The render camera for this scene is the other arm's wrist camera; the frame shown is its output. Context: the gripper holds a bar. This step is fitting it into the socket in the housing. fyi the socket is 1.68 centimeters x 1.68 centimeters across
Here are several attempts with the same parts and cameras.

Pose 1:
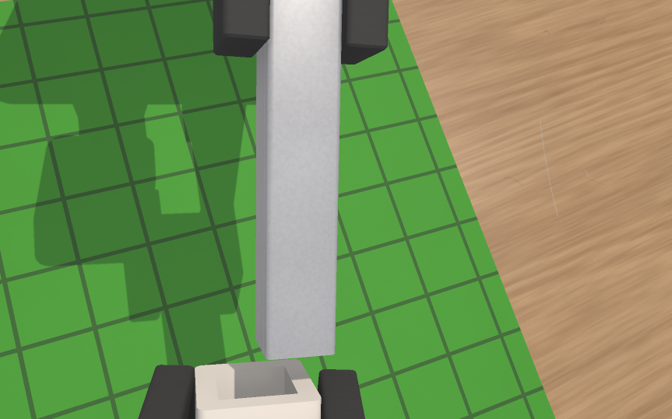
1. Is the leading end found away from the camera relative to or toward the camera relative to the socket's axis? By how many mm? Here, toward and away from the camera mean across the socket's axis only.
toward, 0.9 mm
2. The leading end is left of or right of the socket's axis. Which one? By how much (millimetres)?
right, 8.8 mm
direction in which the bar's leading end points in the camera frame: [-0.02, 0.99, 0.13]

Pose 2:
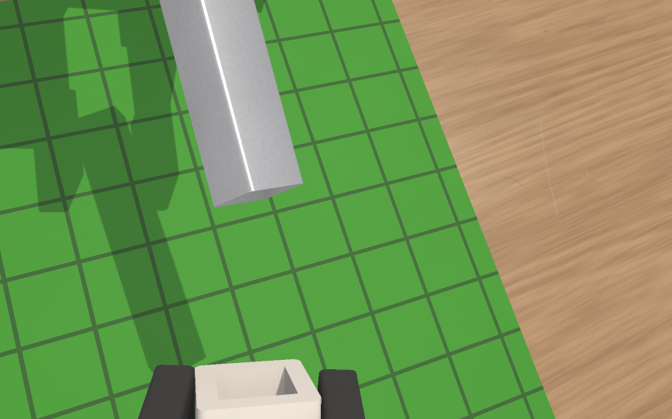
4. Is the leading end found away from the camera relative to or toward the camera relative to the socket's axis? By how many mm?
away, 2.4 mm
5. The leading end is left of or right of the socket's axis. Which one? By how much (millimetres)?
right, 0.9 mm
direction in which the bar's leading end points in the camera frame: [0.26, 0.97, -0.02]

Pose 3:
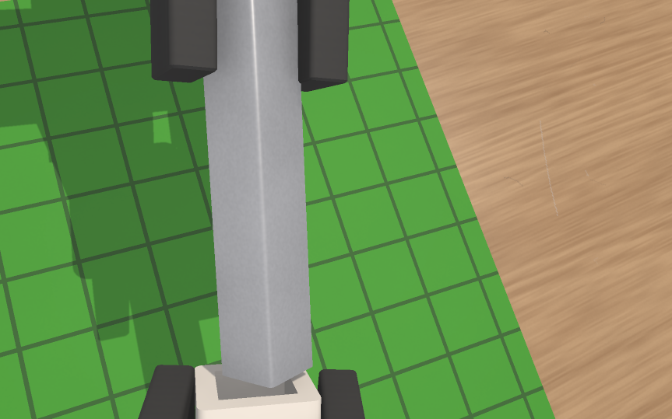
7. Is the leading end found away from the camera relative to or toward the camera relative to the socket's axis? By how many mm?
away, 0.3 mm
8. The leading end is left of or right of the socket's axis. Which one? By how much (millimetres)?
right, 3.1 mm
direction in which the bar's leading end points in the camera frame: [0.04, 0.99, 0.13]

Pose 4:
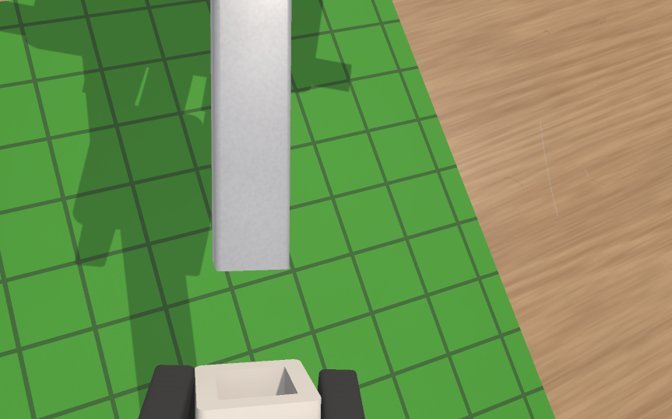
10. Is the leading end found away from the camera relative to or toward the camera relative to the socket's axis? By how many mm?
toward, 1.3 mm
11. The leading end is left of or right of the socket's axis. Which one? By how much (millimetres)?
left, 1.1 mm
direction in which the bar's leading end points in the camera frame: [-0.02, 0.99, 0.12]

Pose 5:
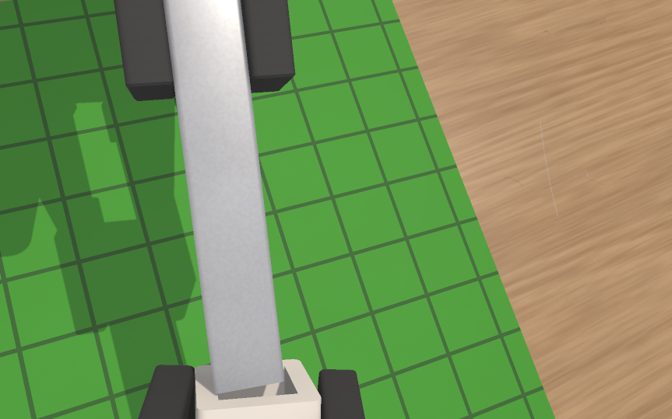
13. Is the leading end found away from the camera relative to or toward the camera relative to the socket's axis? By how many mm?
away, 0.4 mm
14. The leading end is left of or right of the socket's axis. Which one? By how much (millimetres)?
left, 1.6 mm
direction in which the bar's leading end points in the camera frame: [0.10, 0.99, 0.12]

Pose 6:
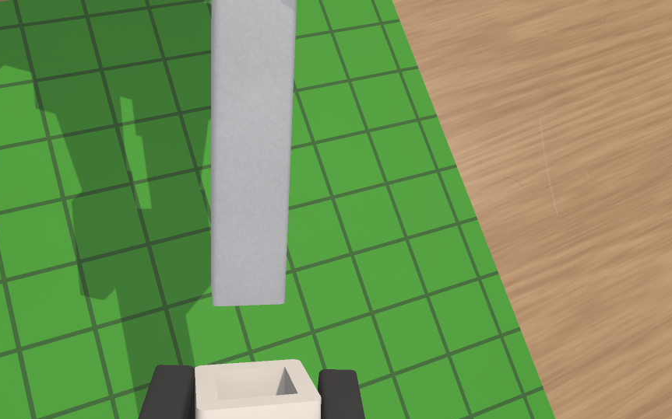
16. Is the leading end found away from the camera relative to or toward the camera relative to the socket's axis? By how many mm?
away, 0.3 mm
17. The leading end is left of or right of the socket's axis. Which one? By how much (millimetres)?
left, 1.7 mm
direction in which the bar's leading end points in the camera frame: [-0.06, 0.96, 0.27]

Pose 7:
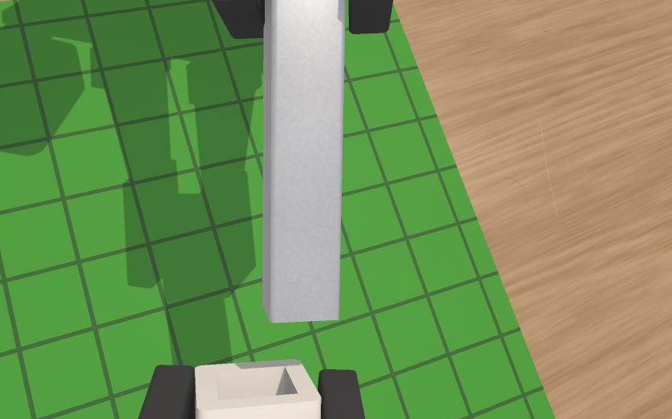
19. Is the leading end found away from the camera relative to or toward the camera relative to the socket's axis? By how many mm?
away, 0.7 mm
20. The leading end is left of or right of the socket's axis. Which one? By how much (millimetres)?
right, 10.0 mm
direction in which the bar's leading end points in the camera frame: [-0.02, 0.99, 0.12]

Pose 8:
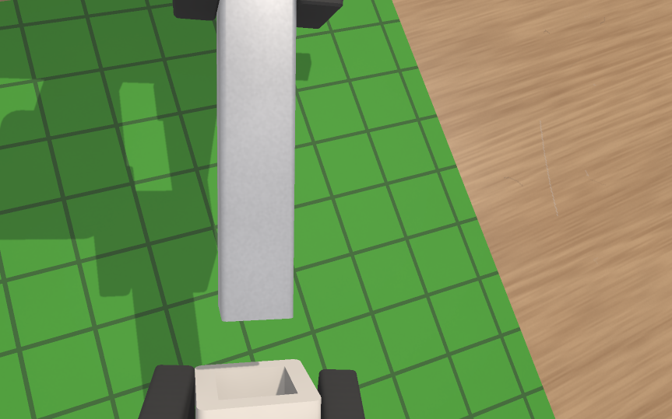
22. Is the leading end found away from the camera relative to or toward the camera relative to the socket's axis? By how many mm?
0.0 mm
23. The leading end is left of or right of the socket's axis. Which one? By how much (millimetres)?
0.0 mm
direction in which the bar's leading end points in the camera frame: [-0.02, 0.99, 0.12]
